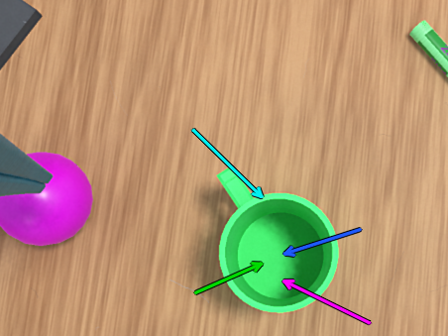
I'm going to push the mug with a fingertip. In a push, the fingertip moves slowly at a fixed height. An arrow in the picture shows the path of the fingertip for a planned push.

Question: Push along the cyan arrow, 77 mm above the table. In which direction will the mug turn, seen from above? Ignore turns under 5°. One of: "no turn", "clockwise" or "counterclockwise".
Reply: clockwise
